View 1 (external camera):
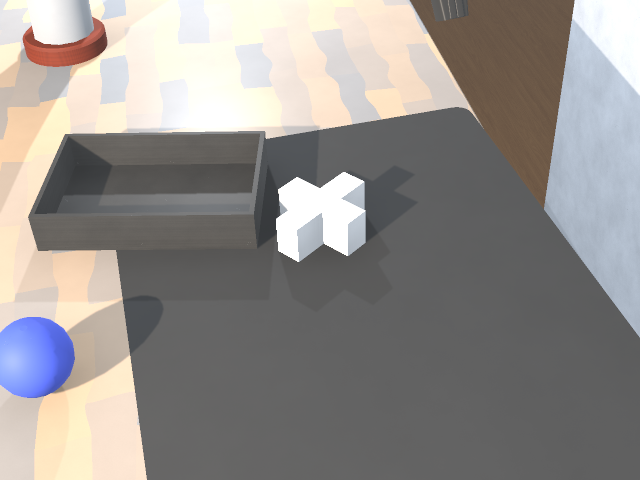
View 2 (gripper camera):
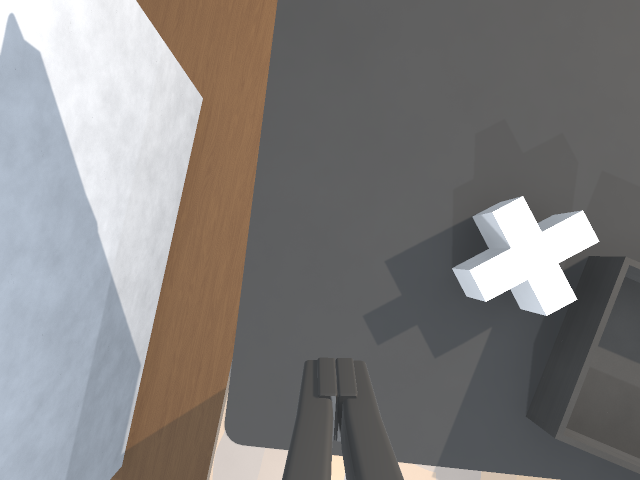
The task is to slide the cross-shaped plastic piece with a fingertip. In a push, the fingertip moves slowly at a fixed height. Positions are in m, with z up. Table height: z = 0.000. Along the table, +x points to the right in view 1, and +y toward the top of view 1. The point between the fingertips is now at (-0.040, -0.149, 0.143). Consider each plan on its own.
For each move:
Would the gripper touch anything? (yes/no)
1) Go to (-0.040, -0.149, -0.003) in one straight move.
yes
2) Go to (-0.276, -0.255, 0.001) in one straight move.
yes
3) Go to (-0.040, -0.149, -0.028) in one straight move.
yes
